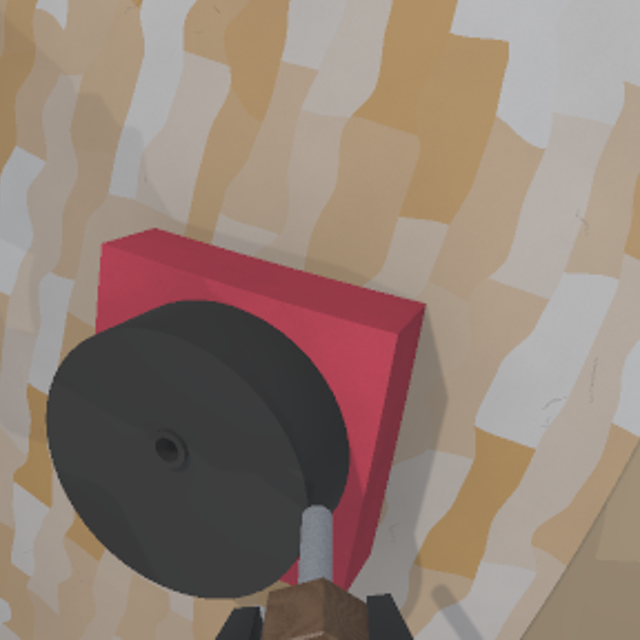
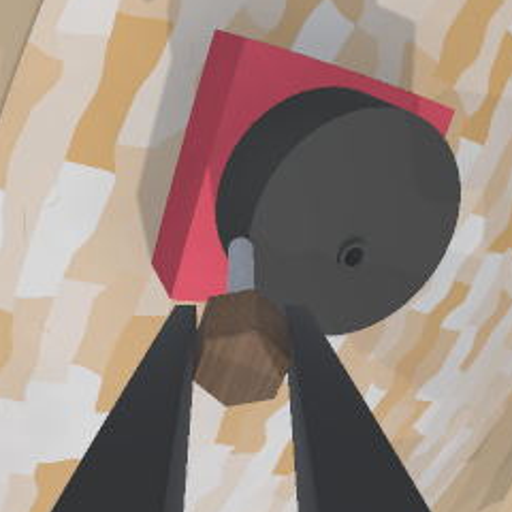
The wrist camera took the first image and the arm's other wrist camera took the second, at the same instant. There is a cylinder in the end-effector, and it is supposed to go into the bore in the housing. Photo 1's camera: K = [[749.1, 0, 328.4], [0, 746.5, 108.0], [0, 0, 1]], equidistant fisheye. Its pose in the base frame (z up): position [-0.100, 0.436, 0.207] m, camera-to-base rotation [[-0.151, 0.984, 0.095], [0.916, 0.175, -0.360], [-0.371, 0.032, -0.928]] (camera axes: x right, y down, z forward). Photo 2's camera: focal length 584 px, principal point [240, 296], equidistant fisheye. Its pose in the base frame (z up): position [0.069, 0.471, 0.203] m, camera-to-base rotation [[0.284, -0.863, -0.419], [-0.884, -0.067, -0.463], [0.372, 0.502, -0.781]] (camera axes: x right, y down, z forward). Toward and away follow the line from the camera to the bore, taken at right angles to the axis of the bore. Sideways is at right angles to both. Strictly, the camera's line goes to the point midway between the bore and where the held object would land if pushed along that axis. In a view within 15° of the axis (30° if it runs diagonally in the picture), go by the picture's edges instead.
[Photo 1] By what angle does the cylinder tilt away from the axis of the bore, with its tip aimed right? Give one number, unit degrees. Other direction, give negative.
-15
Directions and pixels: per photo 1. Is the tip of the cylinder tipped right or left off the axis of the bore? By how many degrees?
Left, 15°
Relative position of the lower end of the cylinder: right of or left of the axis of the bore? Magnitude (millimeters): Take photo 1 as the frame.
Right, 38.0 mm
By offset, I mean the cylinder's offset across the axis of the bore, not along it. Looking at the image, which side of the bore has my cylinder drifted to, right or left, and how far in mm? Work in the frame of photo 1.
Right, 38.0 mm
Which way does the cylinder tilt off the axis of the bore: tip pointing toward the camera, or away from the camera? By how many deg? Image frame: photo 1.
Away, 16°
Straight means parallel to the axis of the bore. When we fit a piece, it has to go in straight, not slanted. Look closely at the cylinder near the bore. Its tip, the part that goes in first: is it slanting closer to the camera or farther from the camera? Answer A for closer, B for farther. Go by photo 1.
B
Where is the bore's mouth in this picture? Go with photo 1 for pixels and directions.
[166, 450]
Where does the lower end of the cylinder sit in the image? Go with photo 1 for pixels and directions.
[317, 517]
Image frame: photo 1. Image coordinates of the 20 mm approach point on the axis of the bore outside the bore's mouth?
[121, 482]
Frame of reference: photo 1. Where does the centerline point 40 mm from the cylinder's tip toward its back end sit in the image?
[314, 620]
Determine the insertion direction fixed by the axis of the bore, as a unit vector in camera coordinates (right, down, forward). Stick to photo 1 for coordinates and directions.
[0.37, -0.03, 0.93]
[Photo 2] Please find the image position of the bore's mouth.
[354, 257]
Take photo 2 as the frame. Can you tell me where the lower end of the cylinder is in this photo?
[240, 248]
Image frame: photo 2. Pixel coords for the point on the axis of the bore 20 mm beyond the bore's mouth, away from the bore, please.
[387, 286]
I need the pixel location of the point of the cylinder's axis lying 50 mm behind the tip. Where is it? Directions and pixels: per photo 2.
[240, 353]
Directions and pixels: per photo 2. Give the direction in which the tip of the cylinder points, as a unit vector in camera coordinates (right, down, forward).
[0.00, -0.52, 0.85]
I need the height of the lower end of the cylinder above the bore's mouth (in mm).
3.7 mm
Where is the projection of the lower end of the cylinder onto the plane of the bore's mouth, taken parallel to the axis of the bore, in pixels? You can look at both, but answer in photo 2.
[236, 243]
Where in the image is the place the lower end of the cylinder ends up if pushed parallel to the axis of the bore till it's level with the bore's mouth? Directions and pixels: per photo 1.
[323, 510]
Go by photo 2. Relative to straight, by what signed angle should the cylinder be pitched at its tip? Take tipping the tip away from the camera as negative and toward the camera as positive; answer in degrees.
+16°
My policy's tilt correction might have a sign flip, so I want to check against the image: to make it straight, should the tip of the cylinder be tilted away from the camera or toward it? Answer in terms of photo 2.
The tip should be tilted toward the camera.
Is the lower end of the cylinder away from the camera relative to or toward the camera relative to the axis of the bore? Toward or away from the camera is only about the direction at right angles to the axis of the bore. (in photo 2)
Toward
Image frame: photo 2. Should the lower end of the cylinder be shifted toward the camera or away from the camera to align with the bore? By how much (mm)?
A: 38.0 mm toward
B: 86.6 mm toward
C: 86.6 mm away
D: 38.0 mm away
D
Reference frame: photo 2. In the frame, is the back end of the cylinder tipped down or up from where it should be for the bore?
down
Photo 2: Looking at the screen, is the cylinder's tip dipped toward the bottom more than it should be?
No
